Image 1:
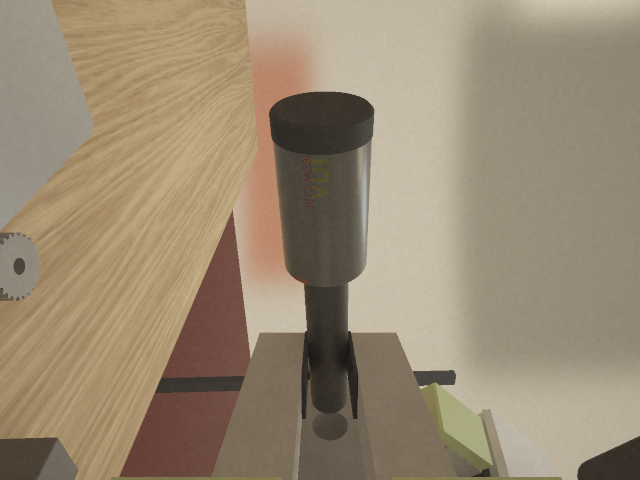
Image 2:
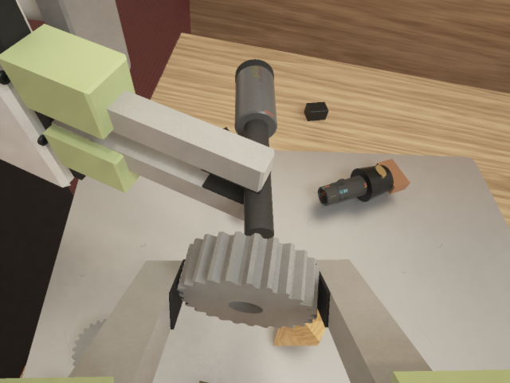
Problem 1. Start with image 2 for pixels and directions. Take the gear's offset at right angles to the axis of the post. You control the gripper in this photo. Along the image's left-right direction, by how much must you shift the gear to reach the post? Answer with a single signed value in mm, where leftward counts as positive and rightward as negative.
-2.3 mm
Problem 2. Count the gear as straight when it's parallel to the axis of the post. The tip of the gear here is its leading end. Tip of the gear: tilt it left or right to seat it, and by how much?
Left by 10°
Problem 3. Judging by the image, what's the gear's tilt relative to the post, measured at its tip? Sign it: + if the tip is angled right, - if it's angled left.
10°
